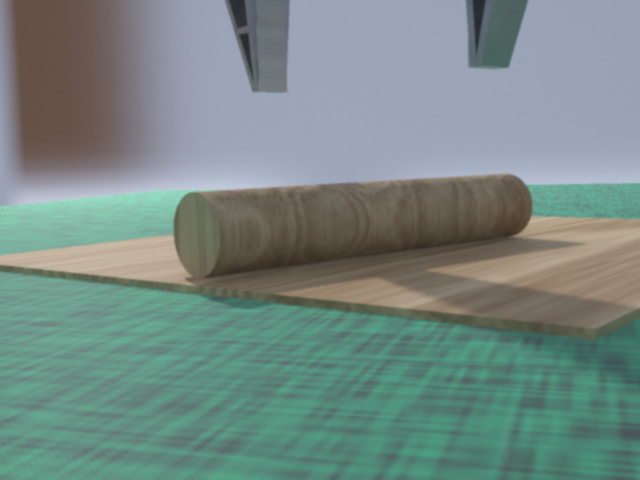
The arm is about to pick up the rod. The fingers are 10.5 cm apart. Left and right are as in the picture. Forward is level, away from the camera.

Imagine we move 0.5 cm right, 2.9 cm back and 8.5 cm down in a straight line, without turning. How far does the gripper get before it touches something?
About 6.8 cm
